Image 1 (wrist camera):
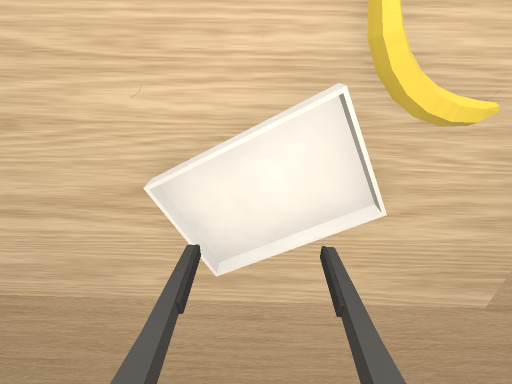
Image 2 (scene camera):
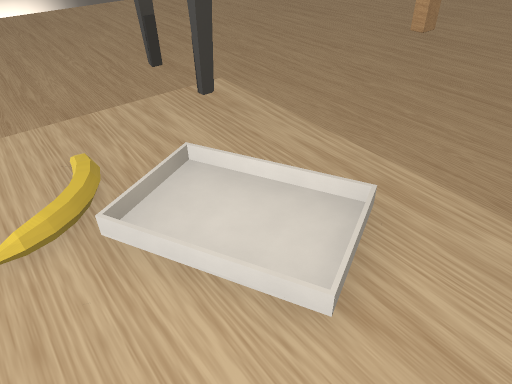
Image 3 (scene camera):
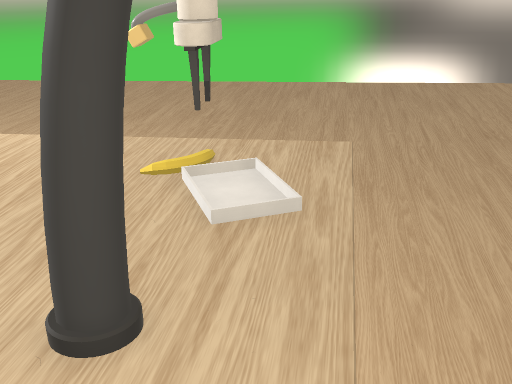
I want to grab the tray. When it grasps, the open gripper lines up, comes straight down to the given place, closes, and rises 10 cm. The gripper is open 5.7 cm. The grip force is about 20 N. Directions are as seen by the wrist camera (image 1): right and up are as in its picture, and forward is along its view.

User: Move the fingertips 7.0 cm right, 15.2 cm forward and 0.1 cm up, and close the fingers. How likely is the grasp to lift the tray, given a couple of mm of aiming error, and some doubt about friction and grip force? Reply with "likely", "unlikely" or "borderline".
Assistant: unlikely

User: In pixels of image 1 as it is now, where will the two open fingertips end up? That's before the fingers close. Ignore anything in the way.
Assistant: [295, 216] and [347, 217]
